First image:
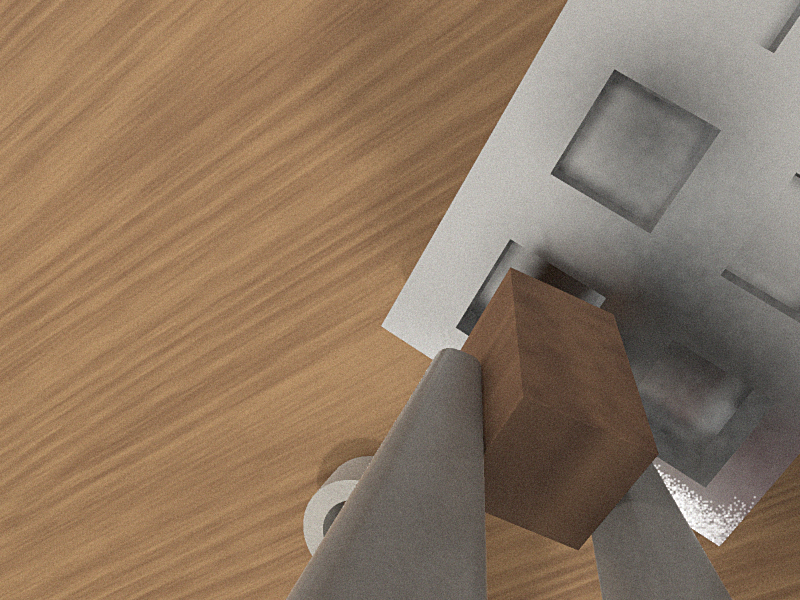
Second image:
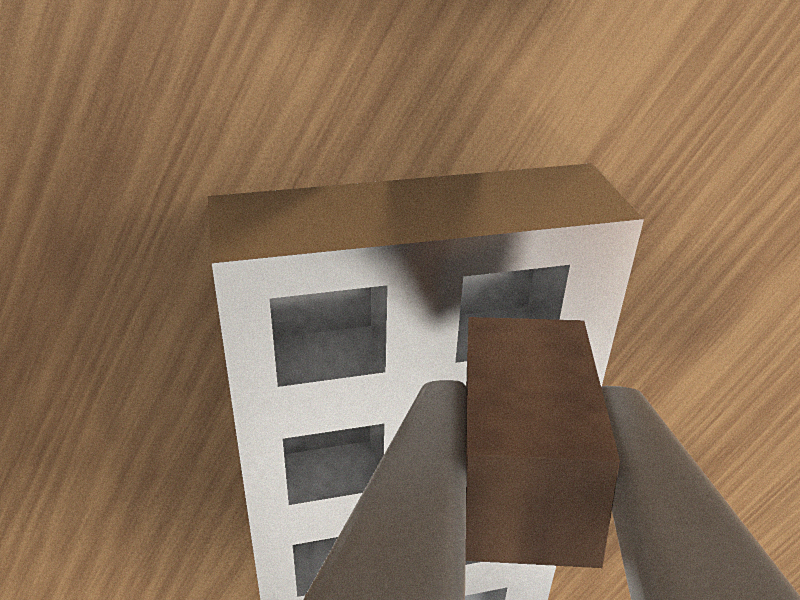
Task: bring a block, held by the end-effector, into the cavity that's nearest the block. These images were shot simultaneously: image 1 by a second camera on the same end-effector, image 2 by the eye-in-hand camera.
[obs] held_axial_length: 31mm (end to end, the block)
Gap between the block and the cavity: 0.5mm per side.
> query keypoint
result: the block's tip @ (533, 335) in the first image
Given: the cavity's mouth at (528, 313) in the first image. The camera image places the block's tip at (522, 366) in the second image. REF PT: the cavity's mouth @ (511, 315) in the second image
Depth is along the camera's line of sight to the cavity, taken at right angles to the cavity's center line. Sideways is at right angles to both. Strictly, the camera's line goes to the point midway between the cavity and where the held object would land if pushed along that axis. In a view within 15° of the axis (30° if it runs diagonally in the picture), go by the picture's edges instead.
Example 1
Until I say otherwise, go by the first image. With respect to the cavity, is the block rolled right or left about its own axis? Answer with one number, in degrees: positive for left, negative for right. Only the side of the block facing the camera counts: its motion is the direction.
+2
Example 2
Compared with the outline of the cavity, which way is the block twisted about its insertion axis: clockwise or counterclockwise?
It's twisted counterclockwise.
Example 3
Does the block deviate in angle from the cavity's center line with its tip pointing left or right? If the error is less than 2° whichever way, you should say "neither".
Left
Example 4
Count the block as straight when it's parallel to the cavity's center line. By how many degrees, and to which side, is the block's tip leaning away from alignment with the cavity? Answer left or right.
17 degrees, left
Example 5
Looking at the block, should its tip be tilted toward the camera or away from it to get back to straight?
away
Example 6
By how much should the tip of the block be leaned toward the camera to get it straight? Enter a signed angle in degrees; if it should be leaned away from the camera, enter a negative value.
-10°
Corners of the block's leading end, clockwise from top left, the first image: (510, 266), (613, 314), (554, 397), (456, 355)
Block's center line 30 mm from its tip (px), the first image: (551, 473)
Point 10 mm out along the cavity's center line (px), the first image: (519, 328)
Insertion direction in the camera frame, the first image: [0.29, -0.22, 0.93]
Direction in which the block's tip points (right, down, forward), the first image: [0.08, -0.48, 0.87]
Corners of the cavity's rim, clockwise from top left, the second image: (463, 276), (570, 264), (553, 349), (455, 362)
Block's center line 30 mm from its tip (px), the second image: (537, 508)
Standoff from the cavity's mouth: 11.4 mm
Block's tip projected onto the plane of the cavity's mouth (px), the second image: (497, 320)
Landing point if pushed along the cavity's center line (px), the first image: (542, 316)
